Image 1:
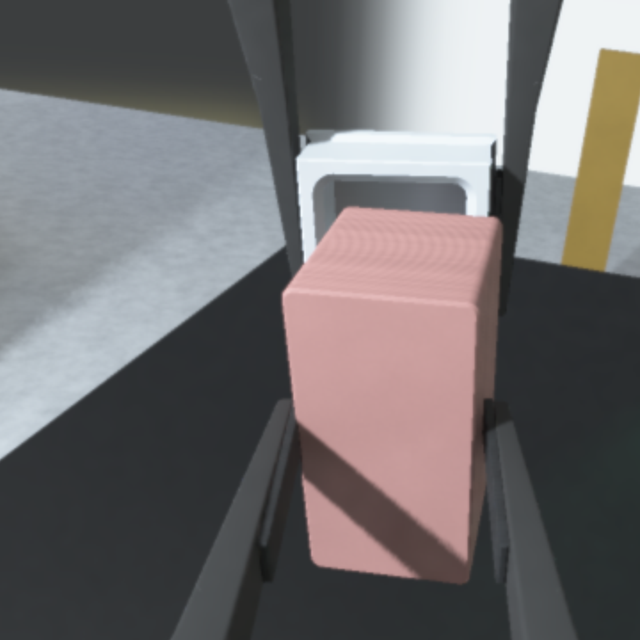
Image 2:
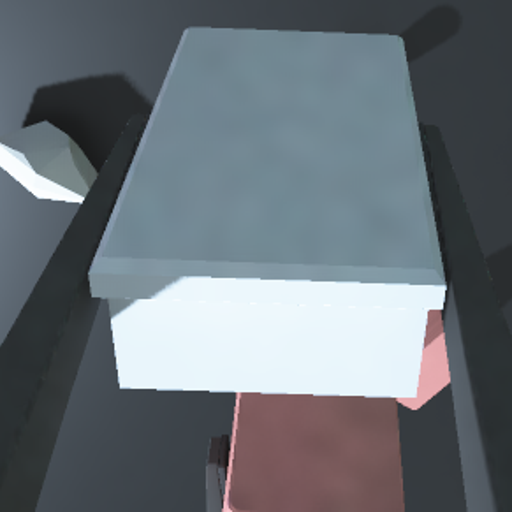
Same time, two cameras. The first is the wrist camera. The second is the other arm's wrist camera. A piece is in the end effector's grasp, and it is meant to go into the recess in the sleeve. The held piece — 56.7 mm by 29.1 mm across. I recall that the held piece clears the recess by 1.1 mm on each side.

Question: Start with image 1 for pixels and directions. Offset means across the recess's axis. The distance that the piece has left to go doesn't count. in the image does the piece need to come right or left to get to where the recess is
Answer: left
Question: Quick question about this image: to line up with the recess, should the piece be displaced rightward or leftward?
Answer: It should be displaced leftward.
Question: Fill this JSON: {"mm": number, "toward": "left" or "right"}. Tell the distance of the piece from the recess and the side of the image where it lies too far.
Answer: {"mm": 6.8, "toward": "right"}
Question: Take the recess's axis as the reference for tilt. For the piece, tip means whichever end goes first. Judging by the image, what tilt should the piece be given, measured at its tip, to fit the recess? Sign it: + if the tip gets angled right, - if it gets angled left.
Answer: -5.9°
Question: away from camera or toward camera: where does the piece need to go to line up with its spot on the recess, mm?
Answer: away from camera, 6.1 mm
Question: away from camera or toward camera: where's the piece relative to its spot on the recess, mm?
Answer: toward camera, 6.1 mm
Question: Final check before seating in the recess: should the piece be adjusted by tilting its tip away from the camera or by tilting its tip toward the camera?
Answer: It should be adjusted by tilting its tip 5.5° away from the camera.
